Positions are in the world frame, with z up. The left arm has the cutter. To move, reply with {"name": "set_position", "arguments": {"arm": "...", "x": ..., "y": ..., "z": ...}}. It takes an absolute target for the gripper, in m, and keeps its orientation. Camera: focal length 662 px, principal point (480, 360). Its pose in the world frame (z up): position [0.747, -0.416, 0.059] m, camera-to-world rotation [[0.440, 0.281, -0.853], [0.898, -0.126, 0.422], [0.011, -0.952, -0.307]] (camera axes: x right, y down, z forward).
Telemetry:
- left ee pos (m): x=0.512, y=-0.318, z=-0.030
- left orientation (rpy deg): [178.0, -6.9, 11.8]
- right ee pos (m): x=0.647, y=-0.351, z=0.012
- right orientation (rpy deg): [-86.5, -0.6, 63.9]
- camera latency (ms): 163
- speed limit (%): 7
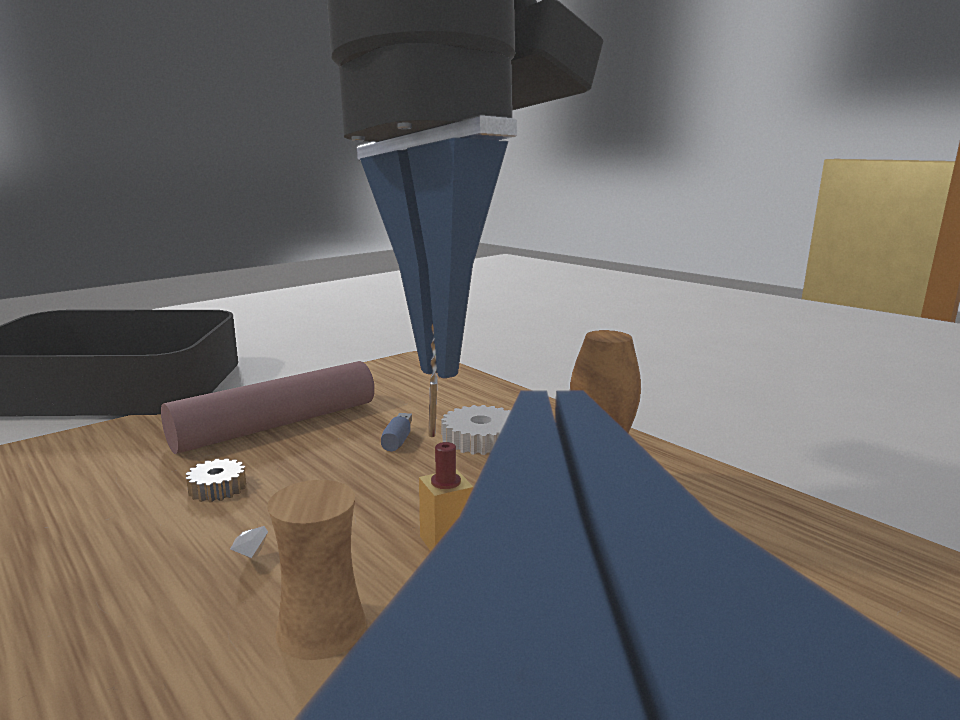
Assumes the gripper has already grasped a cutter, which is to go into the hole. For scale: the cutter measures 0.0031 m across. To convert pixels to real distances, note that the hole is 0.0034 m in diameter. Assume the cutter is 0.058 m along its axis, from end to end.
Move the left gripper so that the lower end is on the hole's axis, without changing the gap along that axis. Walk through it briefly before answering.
Now at x=0.512, y=-0.318, z=-0.030
Move by x=0.007, y=0.003, z=0.000
x: 0.512 + 0.007 = 0.519
y: -0.318 + 0.003 = -0.315
z: -0.030 + 0.000 = -0.030
Answer: {"name": "set_position", "arguments": {"arm": "left", "x": 0.519, "y": -0.315, "z": -0.030}}
